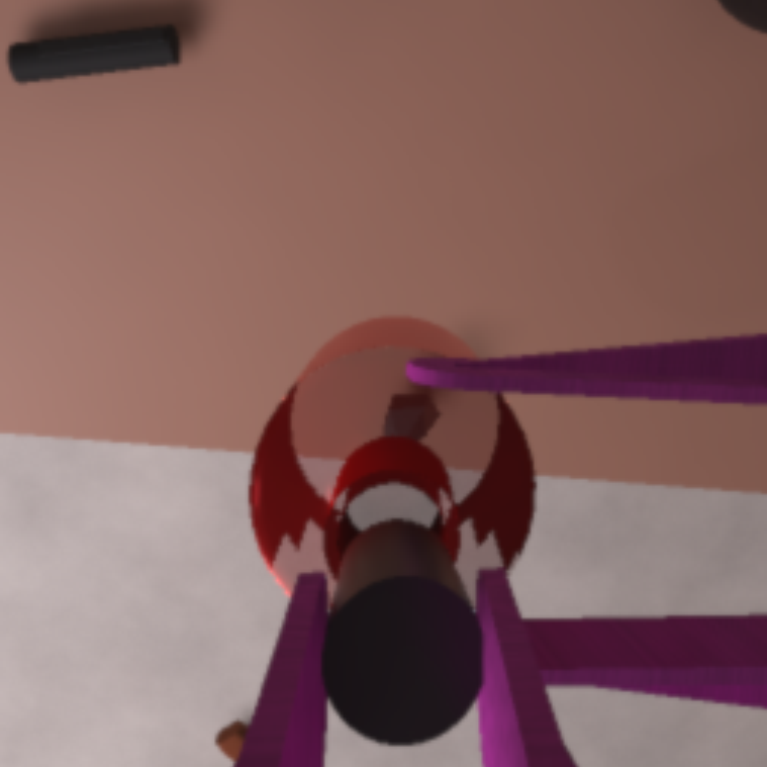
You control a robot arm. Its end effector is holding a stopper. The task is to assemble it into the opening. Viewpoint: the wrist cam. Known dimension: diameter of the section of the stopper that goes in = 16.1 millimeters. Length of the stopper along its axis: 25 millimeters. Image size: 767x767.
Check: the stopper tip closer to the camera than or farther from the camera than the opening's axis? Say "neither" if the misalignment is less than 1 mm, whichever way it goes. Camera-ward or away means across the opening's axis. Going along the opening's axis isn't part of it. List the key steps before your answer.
Tip at (396, 577), opening at (392, 539)
Gap along the axis ≈ 24.3 mm
Pushed straight in, it lands at (397, 523)
Its miss has a component of 15.9 px closer to the camera
Scale that way ≈ 6.73 px/mm
Offset = 15.9 / 6.73 = 2.4 mm
So: closer
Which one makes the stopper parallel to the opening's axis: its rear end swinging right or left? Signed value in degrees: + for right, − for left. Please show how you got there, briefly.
Tip at (396, 577)
20 mm back along its center line: (402, 640)
If it were straight, that would be at (395, 640)
The difference has a component of 6.6 px right
At about 9.27 px/mm, that's 6.6 / 9.27 = 0.7 mm
Its rear end leans asin(0.7 / 20) = 2° that way, so its tip points left
So: -2
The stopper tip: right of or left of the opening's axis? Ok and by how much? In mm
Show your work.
Tip at (396, 577), opening at (392, 539)
Gap along the axis ≈ 24.3 mm
Pushed straight in, it lands at (397, 523)
Its miss has a component of 4.9 px right
Scale that way ≈ 6.59 px/mm
Offset = 4.9 / 6.59 = 0.7 mm
So: 0.7 mm right
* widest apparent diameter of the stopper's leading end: 119 px
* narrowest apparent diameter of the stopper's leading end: 113 px
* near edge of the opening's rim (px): (393, 483)
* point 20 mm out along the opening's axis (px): (390, 584)
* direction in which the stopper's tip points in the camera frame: [-0.08, 0.06, 0.99]
